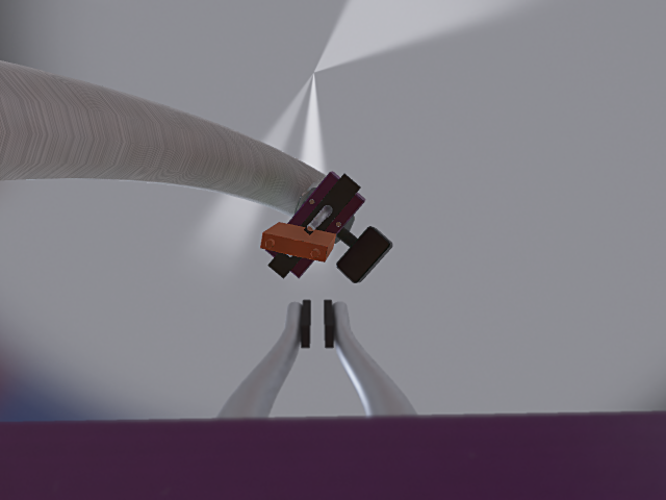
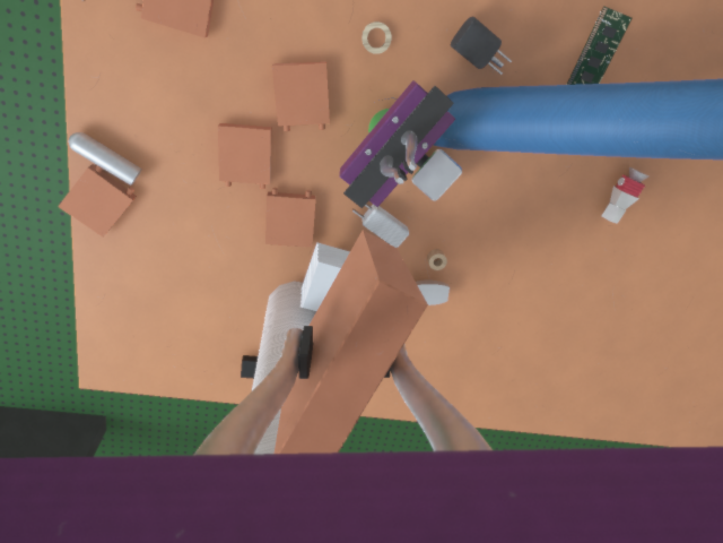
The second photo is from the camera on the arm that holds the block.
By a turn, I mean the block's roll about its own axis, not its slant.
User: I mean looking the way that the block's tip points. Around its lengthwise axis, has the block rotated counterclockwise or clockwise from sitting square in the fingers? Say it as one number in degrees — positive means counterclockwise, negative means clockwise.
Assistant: -28.8

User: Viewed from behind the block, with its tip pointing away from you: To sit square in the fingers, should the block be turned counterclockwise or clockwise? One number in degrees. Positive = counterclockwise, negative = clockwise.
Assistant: 28.8
